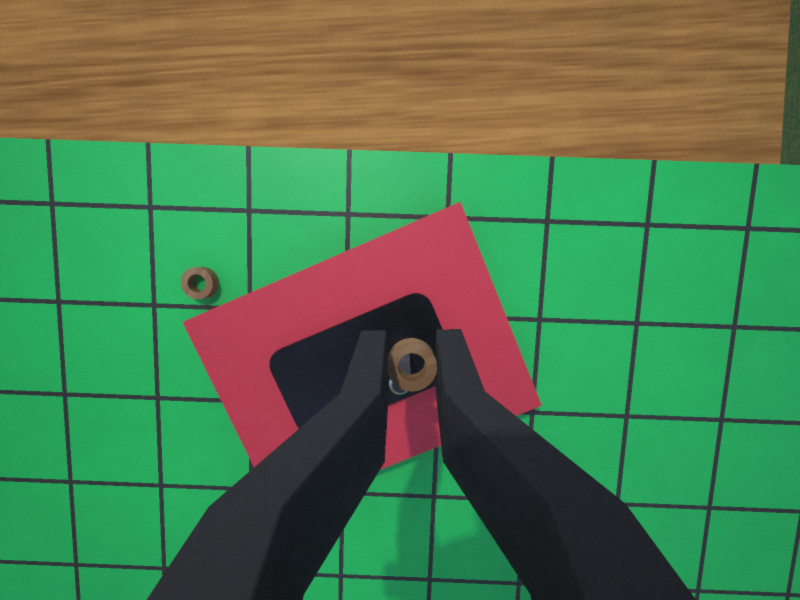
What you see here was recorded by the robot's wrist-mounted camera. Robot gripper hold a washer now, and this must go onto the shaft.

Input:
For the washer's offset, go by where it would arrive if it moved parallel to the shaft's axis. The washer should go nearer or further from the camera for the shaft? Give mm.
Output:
Further, 10 mm.
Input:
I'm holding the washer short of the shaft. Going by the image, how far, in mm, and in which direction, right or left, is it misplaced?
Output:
4 mm, right
